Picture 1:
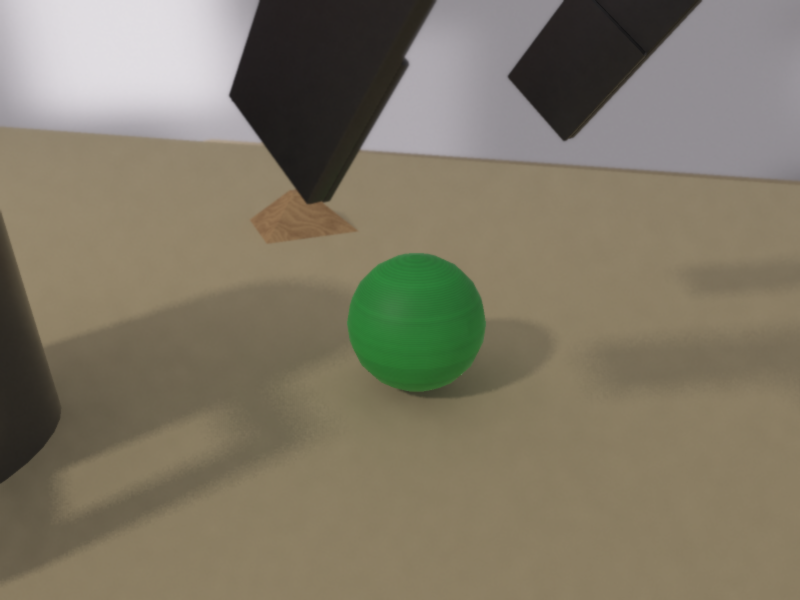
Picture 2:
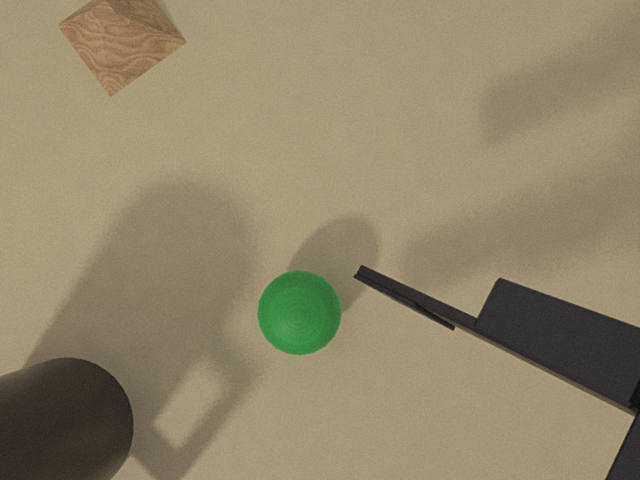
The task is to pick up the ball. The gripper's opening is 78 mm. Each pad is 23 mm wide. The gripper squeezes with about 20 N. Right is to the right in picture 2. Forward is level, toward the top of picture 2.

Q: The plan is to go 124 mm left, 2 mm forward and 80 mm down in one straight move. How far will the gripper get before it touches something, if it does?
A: About 80 mm
